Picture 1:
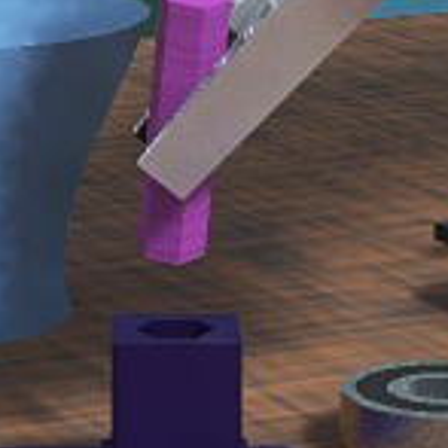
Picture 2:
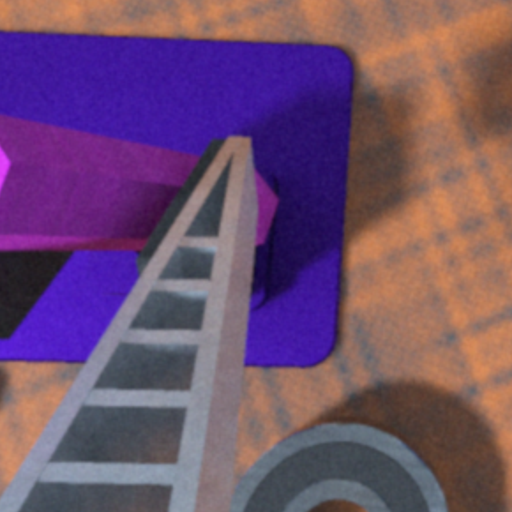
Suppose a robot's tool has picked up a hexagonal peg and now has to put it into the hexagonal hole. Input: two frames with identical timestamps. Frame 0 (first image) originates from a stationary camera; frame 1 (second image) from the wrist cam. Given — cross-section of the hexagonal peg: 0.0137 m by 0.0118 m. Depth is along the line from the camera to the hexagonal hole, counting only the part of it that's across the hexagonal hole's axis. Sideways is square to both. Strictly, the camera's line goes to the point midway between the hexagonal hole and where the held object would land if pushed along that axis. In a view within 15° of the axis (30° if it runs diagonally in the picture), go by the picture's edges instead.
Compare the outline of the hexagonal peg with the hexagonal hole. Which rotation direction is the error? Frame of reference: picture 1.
Clockwise
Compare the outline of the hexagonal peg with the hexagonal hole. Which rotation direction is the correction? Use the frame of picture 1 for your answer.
Counterclockwise
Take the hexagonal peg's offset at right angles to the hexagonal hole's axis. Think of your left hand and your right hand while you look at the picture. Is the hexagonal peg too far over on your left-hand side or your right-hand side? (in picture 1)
It's too far over on the left-hand side.
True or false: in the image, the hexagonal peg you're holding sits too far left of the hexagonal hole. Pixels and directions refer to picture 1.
True
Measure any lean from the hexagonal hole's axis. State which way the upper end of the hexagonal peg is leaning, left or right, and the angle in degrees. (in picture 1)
Right, 5 degrees
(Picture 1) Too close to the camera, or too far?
Too far.
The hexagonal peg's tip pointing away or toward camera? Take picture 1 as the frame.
away
